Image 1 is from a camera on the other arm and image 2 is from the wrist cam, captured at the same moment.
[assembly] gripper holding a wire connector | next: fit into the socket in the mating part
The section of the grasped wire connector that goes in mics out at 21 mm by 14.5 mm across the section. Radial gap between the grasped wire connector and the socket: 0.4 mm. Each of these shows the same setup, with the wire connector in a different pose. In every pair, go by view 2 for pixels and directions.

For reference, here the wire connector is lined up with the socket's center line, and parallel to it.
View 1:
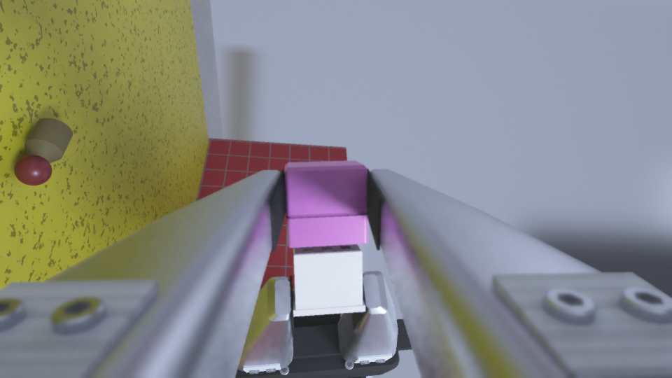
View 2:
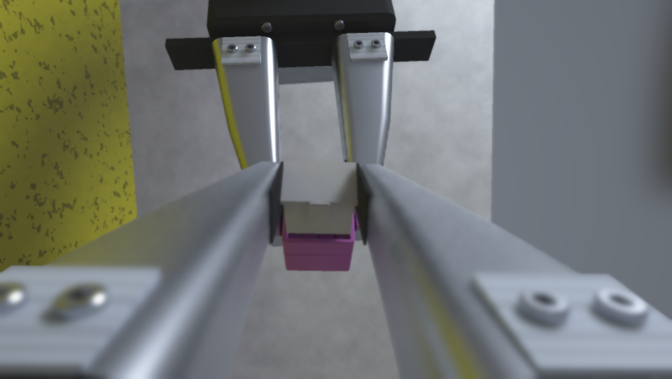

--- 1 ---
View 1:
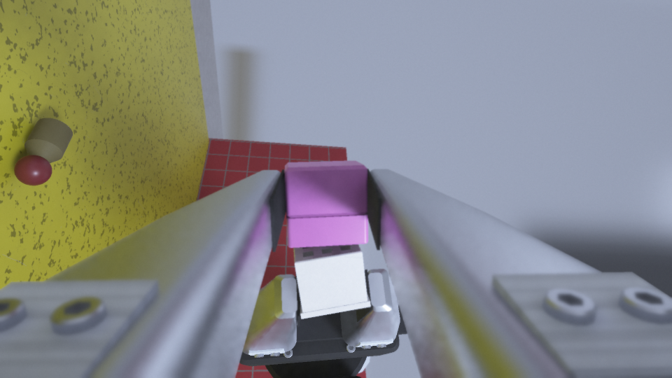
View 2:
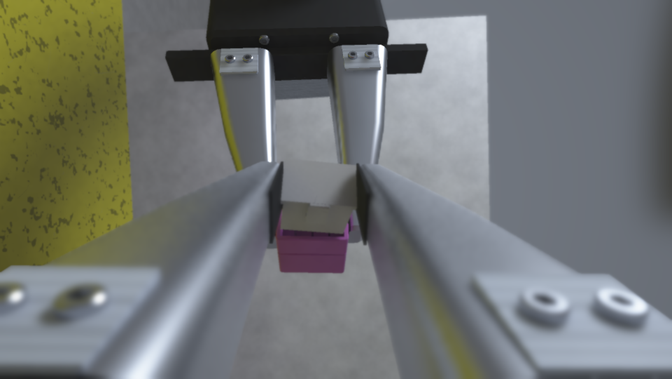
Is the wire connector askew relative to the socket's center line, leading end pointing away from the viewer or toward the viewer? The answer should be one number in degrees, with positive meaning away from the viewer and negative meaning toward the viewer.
8

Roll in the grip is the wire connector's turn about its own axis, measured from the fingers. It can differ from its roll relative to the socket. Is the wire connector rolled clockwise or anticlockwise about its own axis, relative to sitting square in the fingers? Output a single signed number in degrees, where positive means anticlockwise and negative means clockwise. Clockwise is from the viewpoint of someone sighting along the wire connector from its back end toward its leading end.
0

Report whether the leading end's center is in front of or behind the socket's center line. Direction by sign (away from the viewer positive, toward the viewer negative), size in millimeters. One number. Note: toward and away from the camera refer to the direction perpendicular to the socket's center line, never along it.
0.1

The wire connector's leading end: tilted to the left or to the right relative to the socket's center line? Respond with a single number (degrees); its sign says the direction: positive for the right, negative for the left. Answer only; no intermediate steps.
-6

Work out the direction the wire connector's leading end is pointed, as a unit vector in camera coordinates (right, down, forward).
[-0.16, 0.52, 0.84]

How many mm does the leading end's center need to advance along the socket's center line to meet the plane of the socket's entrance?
2.9 mm

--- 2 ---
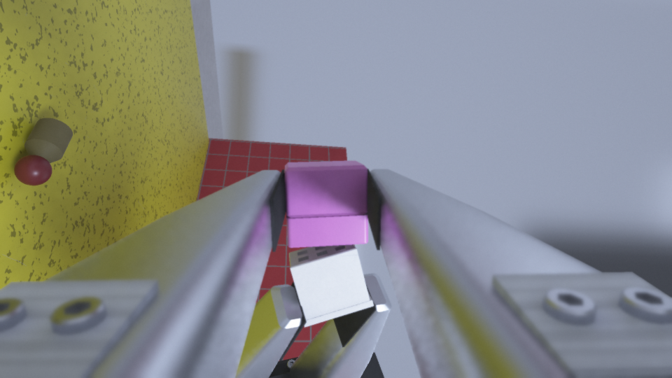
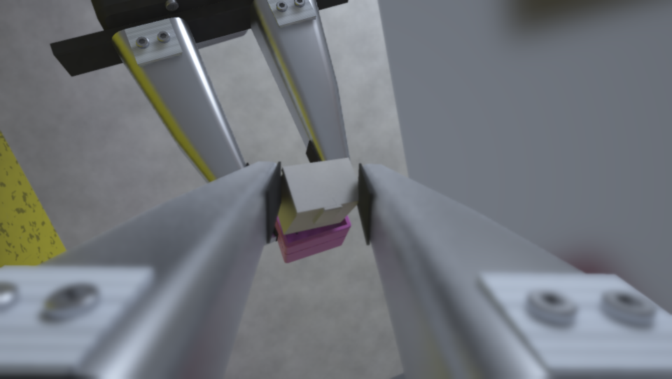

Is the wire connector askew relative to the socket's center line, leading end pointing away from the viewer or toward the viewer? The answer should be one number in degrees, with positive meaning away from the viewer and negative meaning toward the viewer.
-6

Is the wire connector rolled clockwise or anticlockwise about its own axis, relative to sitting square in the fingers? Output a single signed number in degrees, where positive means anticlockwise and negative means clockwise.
20

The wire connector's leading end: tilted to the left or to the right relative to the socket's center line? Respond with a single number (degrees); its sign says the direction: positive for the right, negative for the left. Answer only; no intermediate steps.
-12

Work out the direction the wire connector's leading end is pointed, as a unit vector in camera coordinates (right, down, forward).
[-0.33, 0.45, 0.83]

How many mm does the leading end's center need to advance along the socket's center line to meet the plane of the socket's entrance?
3.8 mm

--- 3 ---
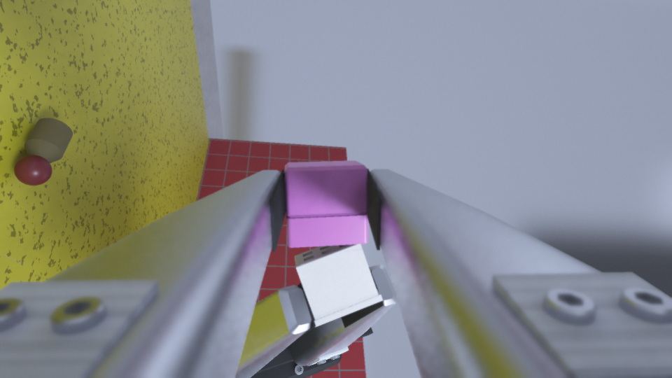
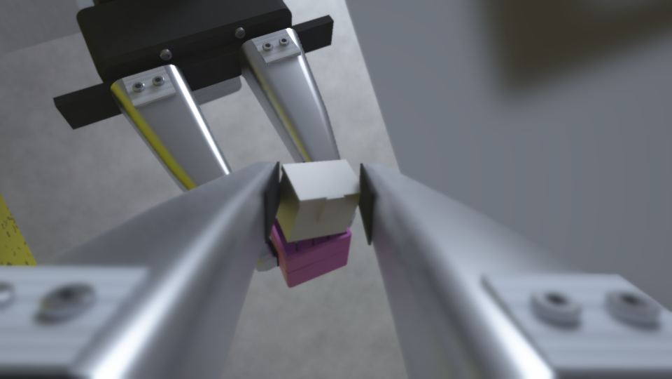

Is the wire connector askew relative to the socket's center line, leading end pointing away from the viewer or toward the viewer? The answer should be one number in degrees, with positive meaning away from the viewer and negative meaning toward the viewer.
-11

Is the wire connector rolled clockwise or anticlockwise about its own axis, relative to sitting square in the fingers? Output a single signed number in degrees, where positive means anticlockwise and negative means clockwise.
25

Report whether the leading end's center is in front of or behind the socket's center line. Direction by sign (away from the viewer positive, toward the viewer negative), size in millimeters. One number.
-0.1

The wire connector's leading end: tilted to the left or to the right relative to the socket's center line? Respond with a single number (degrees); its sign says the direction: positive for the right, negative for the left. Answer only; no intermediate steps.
-15

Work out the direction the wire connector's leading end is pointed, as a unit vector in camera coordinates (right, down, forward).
[-0.28, 0.71, 0.64]

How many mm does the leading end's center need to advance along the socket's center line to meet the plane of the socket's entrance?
3.8 mm

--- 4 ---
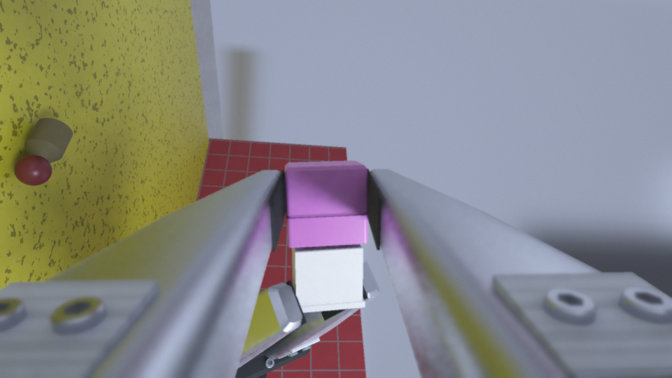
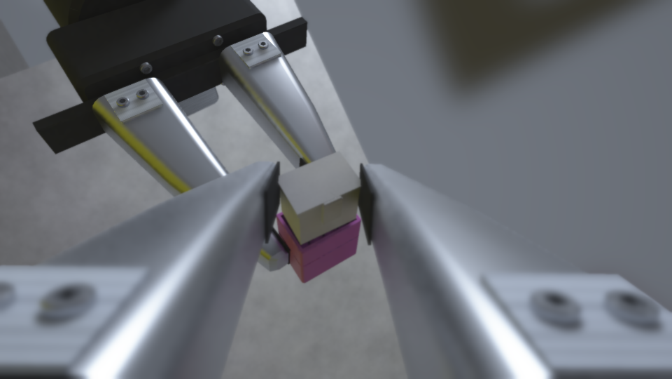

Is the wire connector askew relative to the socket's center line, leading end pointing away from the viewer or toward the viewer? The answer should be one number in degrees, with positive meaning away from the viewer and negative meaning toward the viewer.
2

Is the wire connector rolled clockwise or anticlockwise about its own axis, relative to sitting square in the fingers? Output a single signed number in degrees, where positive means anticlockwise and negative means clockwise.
29

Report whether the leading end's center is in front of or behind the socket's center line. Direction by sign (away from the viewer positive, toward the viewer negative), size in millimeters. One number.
0.0

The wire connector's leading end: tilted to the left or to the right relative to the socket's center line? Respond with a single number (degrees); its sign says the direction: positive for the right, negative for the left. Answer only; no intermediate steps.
-1

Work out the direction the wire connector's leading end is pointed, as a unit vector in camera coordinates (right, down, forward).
[-0.04, 0.59, 0.81]

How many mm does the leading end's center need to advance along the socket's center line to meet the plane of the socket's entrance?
1.5 mm
